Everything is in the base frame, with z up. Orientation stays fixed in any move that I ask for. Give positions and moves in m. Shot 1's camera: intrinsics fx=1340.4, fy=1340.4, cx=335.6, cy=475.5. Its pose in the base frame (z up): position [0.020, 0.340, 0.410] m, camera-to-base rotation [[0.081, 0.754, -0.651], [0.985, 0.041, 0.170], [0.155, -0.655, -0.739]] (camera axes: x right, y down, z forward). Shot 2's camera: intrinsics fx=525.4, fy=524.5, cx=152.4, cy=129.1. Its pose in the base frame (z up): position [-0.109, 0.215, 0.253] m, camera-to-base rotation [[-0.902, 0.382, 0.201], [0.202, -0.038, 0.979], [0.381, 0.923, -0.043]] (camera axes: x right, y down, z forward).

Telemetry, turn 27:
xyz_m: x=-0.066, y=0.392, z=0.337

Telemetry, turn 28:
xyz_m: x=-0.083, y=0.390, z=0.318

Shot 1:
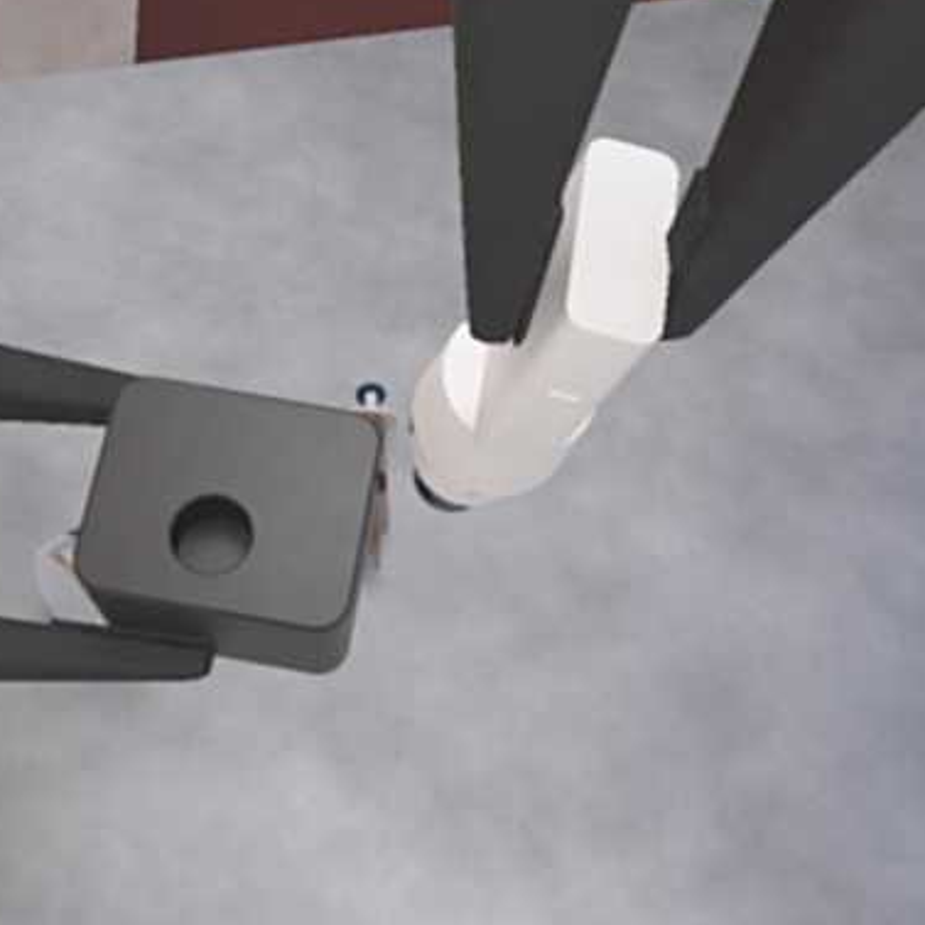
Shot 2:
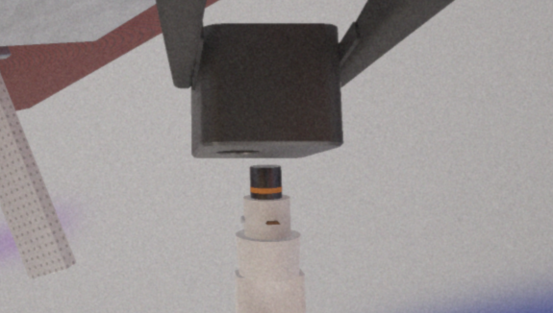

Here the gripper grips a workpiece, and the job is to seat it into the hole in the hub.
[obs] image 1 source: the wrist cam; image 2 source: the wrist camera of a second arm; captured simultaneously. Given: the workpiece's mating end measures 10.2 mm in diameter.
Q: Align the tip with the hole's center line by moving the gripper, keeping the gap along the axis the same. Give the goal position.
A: x=-0.078, y=0.357, z=0.310

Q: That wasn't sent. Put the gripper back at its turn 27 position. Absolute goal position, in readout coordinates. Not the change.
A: x=-0.066, y=0.392, z=0.337
